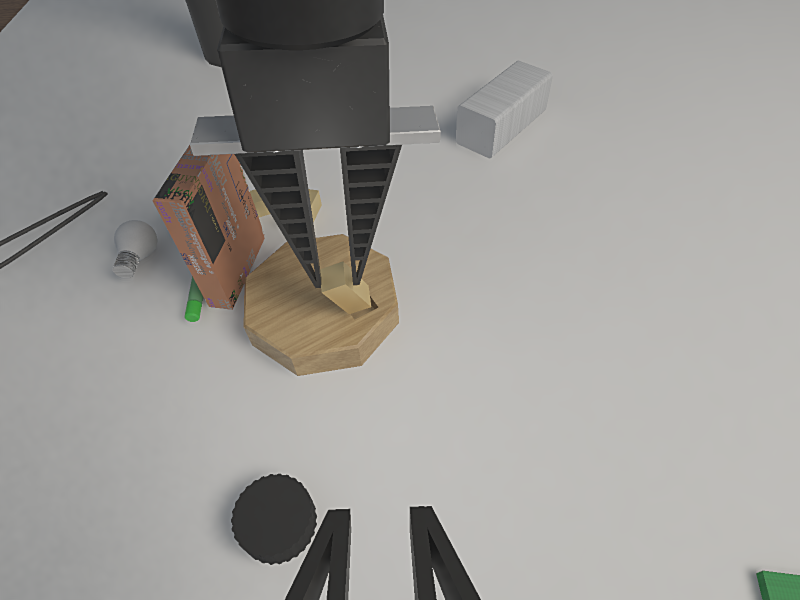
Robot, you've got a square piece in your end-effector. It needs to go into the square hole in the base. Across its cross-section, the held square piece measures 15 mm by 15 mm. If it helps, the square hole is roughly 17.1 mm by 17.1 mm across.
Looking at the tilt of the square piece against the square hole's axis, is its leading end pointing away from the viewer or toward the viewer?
Away
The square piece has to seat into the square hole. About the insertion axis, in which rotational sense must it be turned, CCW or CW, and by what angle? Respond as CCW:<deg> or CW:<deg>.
CCW:25.7
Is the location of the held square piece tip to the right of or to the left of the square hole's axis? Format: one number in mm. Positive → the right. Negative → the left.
-0.2
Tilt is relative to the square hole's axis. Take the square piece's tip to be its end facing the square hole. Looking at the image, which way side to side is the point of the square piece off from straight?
Right
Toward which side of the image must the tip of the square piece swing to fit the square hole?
Left
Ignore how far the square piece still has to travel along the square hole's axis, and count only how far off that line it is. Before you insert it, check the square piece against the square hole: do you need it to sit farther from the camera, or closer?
Farther
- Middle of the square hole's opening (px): [359, 304]
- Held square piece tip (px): [358, 299]
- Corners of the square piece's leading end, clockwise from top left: [346, 292], [368, 285], [371, 307], [349, 314]
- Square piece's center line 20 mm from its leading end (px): [343, 286]
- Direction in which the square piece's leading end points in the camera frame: [0.37, 0.39, 0.84]
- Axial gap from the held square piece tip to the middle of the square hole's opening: 6.2 mm
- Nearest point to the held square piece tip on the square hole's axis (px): [358, 298]
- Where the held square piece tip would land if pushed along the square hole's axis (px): [359, 305]
